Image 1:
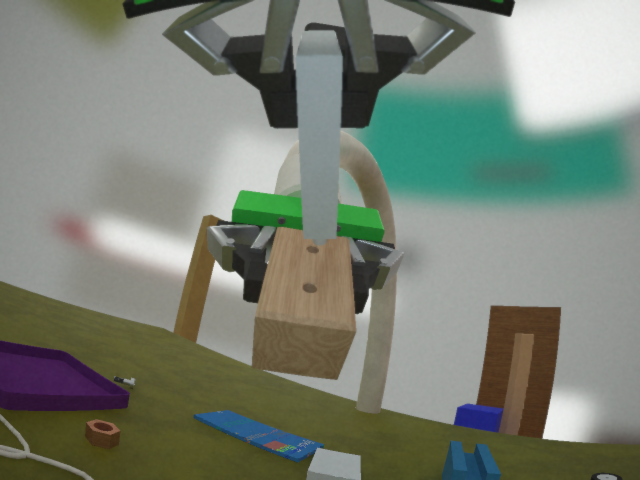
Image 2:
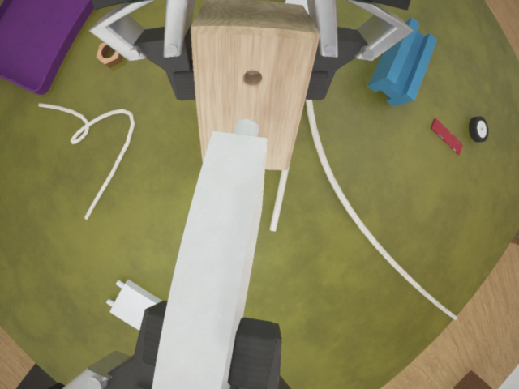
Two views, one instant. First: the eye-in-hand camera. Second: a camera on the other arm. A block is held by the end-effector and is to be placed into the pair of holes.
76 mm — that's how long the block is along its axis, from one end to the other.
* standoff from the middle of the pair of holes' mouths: 25 mm

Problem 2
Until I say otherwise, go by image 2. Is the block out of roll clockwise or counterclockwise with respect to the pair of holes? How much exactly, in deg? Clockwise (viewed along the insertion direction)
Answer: counterclockwise, 3°
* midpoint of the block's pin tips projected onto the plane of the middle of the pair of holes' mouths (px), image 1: (310, 262)
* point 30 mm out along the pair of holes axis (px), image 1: (323, 211)

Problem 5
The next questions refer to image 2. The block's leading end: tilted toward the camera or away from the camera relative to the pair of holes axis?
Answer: toward

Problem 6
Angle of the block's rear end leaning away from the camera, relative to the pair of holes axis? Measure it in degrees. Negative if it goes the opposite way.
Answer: 12
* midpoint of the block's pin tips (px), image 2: (248, 155)
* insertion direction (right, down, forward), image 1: [-0.18, 0.82, 0.54]
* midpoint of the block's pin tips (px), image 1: (319, 217)
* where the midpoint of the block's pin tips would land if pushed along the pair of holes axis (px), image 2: (248, 106)
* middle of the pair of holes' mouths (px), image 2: (250, 112)

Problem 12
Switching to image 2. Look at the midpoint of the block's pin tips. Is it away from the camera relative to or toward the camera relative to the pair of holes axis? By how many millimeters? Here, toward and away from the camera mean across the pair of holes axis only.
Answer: toward, 3 mm
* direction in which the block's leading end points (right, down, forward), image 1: [0.00, 0.71, 0.71]
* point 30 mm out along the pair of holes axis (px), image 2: (250, 172)
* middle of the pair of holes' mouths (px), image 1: (311, 266)
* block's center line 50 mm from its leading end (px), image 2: (214, 324)

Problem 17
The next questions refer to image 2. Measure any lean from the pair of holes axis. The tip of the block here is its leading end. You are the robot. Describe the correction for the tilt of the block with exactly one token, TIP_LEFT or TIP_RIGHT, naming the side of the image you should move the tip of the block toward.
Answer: TIP_LEFT

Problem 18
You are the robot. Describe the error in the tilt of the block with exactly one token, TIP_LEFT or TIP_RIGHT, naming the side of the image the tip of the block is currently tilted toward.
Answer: TIP_RIGHT

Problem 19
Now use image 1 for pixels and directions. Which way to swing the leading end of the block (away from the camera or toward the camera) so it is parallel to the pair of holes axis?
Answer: toward

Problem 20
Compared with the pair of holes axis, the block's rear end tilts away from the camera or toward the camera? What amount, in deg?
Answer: toward, 13°
